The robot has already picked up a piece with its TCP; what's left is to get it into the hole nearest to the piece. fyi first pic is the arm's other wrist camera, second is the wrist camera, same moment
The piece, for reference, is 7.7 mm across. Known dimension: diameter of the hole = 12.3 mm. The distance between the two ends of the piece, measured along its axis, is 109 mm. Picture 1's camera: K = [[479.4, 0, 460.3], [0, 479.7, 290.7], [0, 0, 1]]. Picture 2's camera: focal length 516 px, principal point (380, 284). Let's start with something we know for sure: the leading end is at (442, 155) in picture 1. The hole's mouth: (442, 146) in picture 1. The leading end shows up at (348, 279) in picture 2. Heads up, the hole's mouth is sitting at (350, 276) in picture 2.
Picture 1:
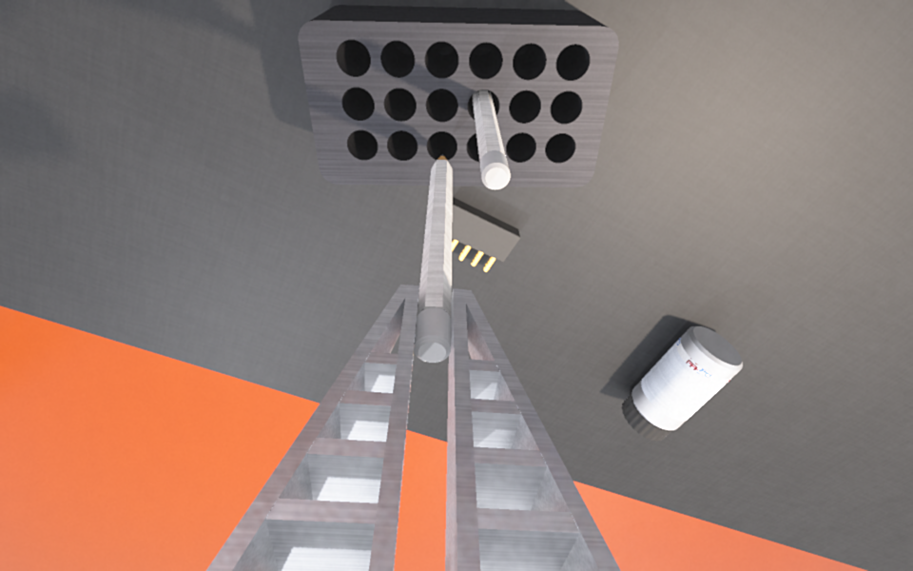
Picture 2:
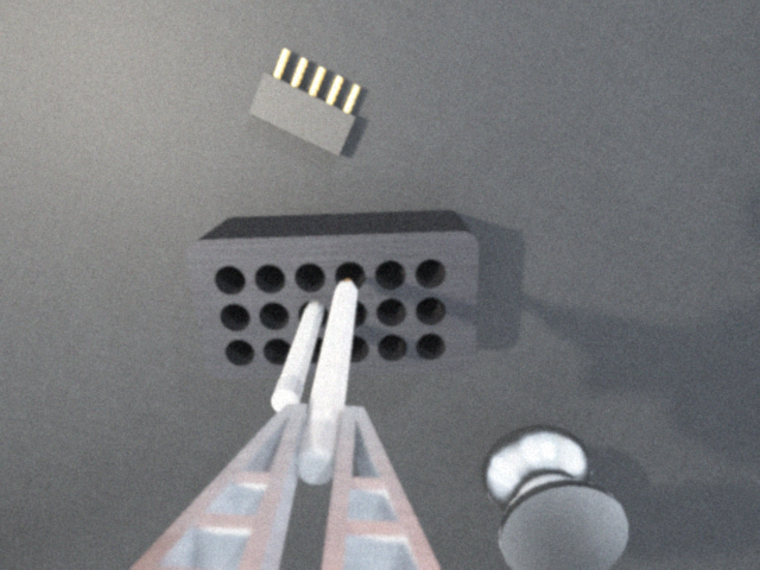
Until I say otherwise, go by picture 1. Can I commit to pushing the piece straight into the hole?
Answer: Yes. It's lined up and straight, so slide it straight in.
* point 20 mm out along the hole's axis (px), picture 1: (441, 166)
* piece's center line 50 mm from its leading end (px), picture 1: (439, 216)
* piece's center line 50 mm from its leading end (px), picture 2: (339, 333)
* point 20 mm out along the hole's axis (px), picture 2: (347, 293)
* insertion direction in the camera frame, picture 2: [0.00, -0.32, 0.95]
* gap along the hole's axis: 6.6 mm
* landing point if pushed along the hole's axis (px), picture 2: (349, 273)
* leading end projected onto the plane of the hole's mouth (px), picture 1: (442, 149)

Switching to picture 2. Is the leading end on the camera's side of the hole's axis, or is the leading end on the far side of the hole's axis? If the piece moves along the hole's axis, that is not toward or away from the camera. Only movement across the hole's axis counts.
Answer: camera's side

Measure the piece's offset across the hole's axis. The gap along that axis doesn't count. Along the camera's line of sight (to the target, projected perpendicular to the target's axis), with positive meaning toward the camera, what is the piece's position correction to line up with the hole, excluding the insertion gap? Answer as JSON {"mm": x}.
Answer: {"mm": -1.0}
